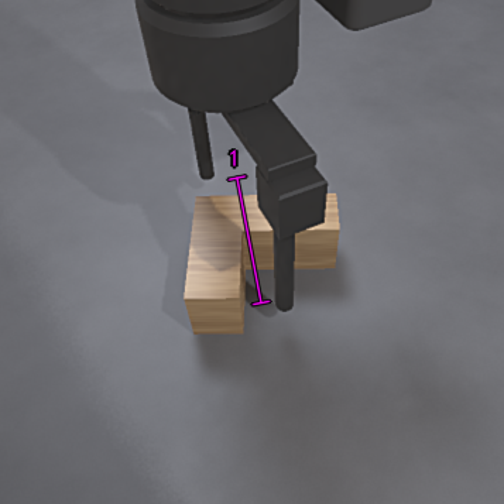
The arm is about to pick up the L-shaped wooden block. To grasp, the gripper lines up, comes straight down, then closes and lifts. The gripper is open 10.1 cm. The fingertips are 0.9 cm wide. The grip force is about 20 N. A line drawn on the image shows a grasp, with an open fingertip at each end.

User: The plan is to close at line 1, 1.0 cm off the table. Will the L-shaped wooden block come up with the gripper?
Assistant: Yes
